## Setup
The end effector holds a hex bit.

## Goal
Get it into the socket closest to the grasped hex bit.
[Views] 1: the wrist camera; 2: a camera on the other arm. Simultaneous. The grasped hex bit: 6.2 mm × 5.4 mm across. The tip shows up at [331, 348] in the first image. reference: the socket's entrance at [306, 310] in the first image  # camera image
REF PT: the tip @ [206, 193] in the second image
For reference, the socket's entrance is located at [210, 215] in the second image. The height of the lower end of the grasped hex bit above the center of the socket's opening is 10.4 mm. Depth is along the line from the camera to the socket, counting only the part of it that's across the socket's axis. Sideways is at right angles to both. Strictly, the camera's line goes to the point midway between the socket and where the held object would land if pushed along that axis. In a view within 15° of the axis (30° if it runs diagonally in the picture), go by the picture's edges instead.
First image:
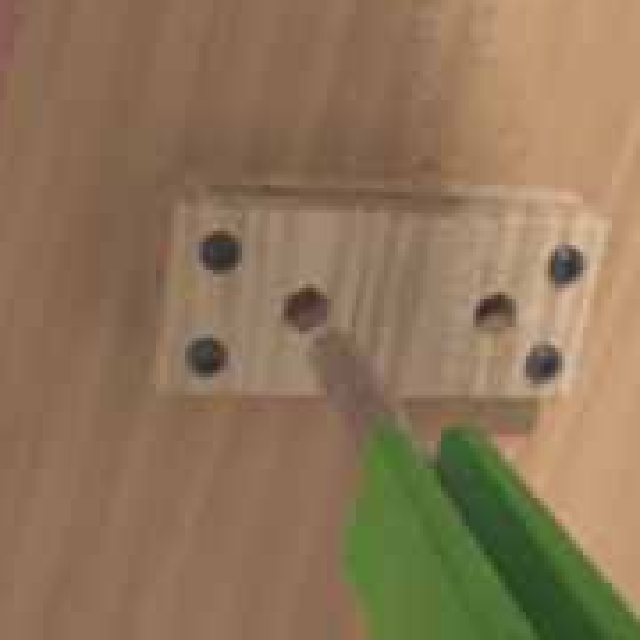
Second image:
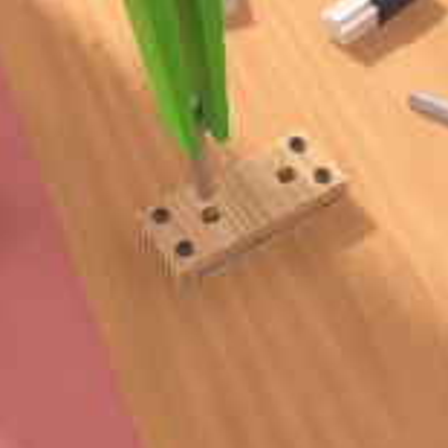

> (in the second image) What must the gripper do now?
It's lined up and straight, so guide it straight in.
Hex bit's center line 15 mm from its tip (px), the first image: [370, 412]
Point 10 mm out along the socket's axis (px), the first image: [330, 346]
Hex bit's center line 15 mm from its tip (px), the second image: [199, 159]
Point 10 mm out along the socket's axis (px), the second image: [206, 193]
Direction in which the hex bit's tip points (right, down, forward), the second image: [0.04, 0.59, 0.81]
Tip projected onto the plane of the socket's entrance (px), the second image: [210, 215]
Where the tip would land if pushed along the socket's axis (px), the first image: [306, 309]
